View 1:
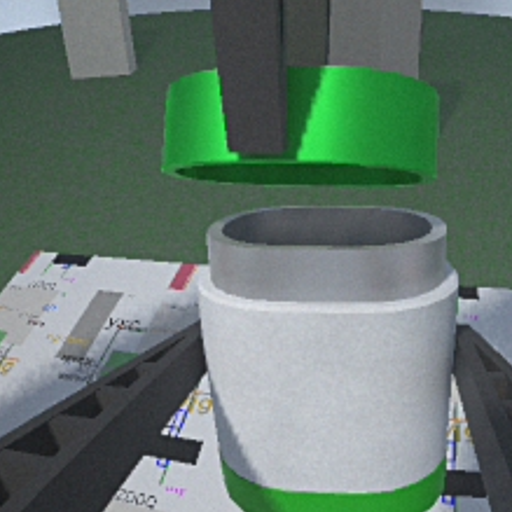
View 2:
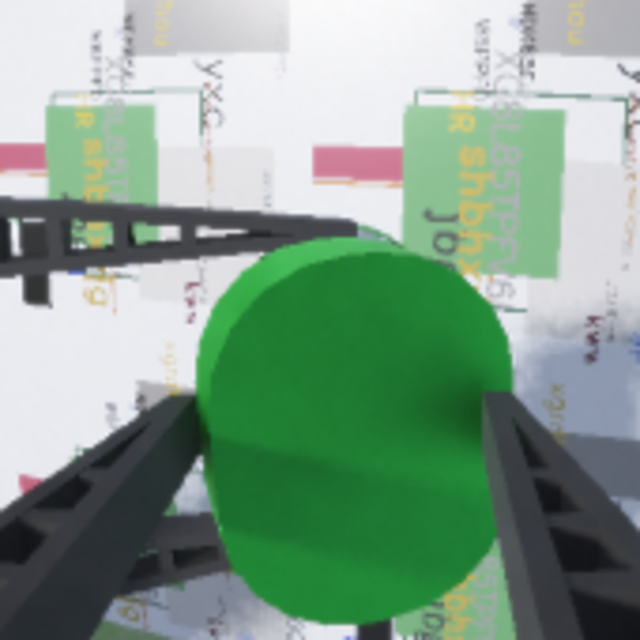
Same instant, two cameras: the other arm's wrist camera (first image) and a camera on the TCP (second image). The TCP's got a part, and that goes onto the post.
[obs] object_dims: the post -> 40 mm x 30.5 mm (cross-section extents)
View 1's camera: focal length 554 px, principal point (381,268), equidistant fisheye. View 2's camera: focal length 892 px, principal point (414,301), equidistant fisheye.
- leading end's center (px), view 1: (298,176)
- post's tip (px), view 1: (327,224)
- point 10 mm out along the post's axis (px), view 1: (326,164)
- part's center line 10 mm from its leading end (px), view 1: (301,117)
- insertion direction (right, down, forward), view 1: [-0.01, 0.95, 0.31]
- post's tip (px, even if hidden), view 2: (340,428)
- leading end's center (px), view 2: (339,415)
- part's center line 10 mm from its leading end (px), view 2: (361,441)
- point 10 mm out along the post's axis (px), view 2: (340,454)
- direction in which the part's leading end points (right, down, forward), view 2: [-0.34, -0.19, 0.92]
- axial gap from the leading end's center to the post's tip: 8 mm
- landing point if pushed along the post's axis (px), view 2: (338,396)
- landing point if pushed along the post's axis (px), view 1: (299,223)
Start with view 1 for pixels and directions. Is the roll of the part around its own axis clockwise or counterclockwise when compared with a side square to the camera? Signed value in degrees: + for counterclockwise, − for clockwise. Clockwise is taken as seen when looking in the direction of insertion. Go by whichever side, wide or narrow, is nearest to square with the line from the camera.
-10.9
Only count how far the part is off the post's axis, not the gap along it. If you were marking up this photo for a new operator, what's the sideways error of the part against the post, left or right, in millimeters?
Left, 5 mm
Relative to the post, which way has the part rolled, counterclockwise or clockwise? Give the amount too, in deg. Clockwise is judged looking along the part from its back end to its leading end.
clockwise, 1.9°
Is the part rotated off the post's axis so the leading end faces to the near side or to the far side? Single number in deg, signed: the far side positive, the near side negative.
-14.7
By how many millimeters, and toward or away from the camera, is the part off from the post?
1 mm away from the camera.
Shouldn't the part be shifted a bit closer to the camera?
Yes
